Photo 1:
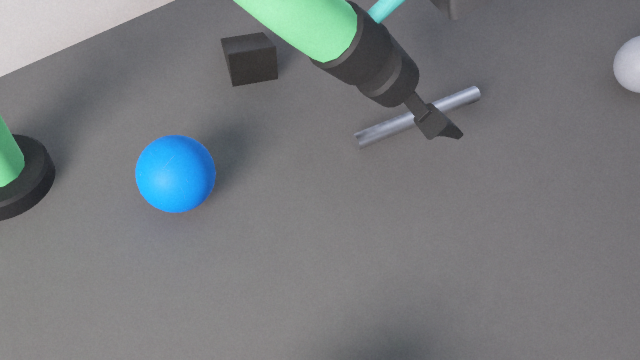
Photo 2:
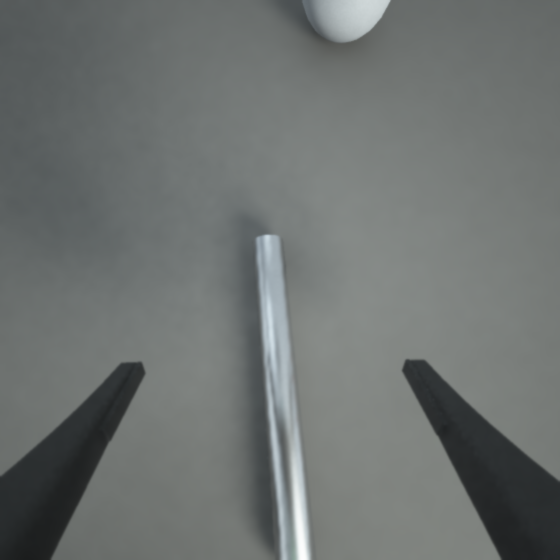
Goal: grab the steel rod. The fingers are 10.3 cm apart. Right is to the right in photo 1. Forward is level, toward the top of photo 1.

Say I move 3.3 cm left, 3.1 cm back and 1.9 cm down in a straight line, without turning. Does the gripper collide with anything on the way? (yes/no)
no
